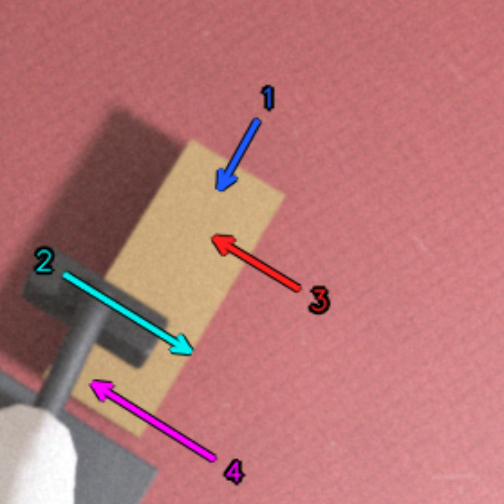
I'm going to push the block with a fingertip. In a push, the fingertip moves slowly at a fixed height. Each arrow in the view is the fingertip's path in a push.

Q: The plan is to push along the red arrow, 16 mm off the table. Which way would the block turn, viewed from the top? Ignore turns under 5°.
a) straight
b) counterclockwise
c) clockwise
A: b
